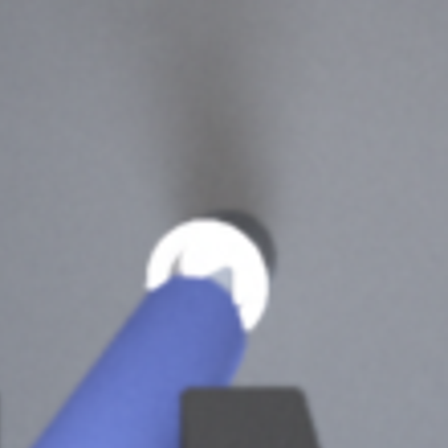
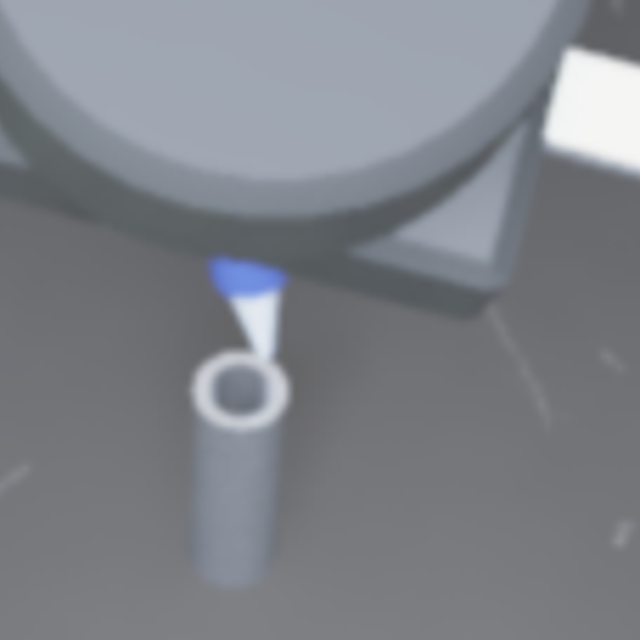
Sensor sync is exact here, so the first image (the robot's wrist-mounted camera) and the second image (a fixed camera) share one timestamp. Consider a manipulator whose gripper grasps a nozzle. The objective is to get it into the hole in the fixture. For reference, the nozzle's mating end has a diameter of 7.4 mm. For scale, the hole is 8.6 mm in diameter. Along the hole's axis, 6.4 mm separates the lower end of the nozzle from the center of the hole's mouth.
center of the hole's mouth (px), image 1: (206,283)
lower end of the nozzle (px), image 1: (228,269)
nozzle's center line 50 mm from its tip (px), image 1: (130,431)
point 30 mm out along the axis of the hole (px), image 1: (181,312)
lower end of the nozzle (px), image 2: (265,353)
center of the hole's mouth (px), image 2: (240,390)
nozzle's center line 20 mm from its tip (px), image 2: (252,276)
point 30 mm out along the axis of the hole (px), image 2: (247,248)
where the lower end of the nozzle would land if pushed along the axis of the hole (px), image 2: (263,382)
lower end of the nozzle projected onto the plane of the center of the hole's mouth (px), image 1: (232,265)
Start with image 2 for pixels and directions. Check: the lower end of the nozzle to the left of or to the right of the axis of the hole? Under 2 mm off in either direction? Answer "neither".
right
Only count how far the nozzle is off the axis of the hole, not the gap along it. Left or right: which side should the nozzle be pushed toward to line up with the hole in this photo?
left
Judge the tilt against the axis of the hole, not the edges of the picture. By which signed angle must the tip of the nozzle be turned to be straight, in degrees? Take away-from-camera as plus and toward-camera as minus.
-8°
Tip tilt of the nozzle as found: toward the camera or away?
As found, the tip is tilted 8° away from the camera.
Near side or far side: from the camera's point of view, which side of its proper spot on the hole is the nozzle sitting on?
Far side
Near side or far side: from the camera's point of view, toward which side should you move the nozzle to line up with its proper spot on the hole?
Near side
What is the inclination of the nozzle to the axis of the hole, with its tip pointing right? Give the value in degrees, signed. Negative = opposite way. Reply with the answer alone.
6
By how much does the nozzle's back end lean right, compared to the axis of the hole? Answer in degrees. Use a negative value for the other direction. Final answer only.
-6
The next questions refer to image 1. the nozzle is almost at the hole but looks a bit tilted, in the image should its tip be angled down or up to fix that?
its tip should be angled down.
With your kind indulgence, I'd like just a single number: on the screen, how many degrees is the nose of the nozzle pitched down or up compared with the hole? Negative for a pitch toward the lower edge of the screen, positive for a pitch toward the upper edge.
+9°
